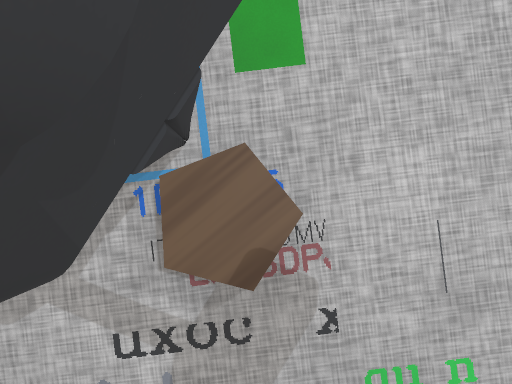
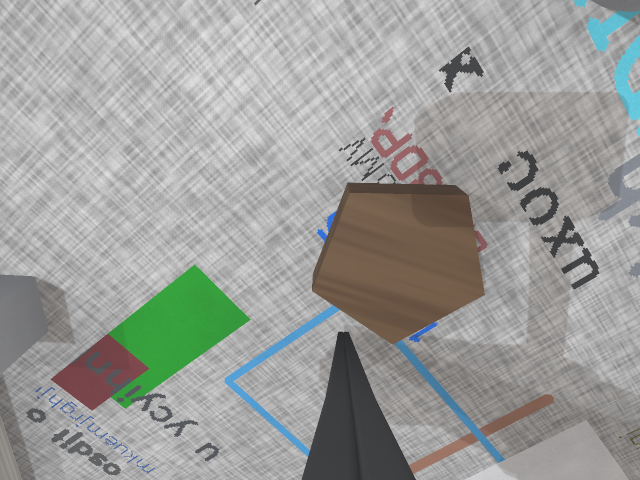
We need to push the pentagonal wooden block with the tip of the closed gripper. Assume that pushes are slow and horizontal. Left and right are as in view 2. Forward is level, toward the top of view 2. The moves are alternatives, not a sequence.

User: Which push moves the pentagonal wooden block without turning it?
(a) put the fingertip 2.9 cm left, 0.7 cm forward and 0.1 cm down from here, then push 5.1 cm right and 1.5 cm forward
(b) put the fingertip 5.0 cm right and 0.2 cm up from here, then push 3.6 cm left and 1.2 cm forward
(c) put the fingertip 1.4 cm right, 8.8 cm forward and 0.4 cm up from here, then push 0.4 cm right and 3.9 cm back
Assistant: (c)

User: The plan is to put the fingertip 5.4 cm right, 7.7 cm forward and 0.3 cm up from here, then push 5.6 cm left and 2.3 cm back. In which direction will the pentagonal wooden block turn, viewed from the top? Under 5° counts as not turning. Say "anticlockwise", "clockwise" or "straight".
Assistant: anticlockwise

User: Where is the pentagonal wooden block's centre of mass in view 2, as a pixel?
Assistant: (397, 259)

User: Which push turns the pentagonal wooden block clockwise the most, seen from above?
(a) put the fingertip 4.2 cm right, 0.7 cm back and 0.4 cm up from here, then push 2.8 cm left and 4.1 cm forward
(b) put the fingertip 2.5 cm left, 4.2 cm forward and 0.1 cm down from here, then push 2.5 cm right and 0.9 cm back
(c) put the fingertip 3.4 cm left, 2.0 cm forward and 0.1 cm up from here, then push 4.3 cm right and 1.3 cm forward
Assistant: (a)

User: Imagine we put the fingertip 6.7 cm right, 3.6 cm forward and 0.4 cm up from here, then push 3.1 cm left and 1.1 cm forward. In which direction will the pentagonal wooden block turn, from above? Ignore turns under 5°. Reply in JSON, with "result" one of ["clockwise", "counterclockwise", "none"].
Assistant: {"result": "counterclockwise"}

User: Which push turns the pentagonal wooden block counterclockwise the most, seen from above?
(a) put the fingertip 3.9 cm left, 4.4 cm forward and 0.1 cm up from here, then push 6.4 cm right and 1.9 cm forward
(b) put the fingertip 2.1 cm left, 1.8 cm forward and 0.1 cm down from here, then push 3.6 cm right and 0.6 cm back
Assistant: (b)

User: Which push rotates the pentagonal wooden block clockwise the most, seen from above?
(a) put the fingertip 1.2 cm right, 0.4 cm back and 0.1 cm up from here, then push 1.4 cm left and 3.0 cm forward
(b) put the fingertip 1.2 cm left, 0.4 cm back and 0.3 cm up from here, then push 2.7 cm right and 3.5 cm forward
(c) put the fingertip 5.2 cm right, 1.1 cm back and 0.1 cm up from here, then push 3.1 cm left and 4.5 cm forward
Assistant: (a)
